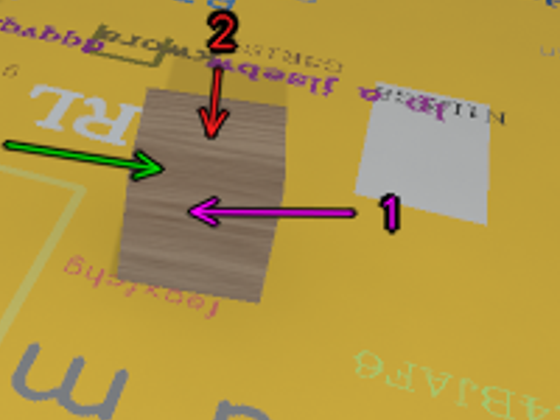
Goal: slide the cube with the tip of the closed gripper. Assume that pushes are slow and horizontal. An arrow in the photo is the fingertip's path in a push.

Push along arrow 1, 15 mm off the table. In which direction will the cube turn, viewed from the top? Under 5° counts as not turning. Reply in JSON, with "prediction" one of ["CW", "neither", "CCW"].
{"prediction": "CW"}
